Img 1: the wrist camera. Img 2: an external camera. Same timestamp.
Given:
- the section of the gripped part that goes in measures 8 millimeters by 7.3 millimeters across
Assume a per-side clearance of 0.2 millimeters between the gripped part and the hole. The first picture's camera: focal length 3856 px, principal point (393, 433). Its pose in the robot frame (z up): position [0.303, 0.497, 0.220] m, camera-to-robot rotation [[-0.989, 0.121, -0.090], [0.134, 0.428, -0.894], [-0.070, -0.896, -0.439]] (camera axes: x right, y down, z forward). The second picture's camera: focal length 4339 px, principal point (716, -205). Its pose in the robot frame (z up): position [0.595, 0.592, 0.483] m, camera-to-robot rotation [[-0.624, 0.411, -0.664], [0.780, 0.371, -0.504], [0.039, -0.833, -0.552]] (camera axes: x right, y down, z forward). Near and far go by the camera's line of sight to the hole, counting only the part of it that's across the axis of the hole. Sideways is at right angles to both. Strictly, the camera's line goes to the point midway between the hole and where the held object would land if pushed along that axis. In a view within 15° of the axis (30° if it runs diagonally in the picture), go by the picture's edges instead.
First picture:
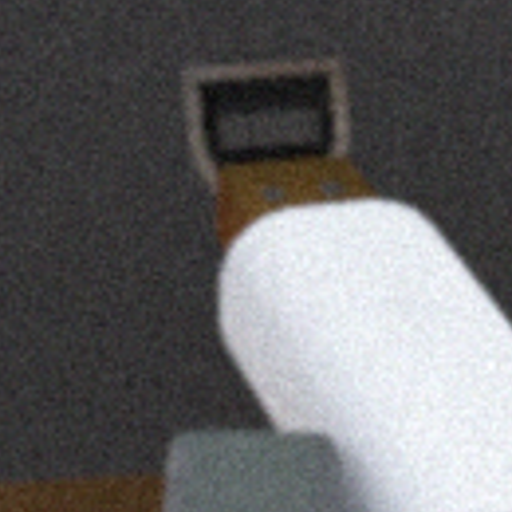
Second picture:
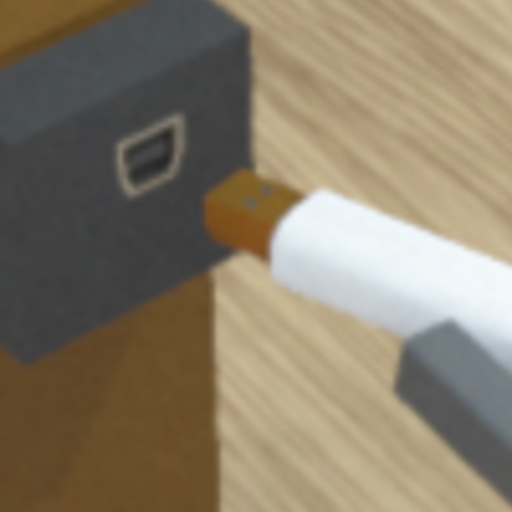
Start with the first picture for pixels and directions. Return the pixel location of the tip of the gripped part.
(281, 217)

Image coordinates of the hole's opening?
(268, 133)

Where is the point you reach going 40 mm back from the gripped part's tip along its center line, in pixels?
(465, 483)

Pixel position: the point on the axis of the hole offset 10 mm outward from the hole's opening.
(262, 194)

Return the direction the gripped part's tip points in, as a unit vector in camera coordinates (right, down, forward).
[-0.26, -0.39, 0.88]

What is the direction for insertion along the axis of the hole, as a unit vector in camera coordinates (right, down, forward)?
[0.01, -0.44, 0.90]

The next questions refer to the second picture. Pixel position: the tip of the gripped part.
(222, 204)

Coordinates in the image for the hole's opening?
(150, 157)

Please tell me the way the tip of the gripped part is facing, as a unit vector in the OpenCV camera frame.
[-0.86, -0.30, 0.42]

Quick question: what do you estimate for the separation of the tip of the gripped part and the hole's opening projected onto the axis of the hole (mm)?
14 mm

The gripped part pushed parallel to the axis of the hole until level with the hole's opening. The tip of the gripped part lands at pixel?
(158, 154)

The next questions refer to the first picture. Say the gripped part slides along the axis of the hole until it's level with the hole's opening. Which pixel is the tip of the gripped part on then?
(288, 133)

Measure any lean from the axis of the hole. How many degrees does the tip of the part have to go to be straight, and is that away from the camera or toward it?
4°, toward the camera

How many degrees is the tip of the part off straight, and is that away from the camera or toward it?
4°, away from the camera

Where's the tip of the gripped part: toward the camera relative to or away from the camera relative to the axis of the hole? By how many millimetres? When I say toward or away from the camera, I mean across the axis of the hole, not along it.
0 mm

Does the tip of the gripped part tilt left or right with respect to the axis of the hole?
Left

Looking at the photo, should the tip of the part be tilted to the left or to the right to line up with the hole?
To the right.

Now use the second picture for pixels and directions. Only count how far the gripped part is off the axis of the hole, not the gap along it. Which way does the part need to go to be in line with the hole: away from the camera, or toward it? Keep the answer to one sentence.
It needs to go toward the camera.

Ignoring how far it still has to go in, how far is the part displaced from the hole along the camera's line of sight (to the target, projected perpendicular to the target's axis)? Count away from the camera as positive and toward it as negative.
+1 mm
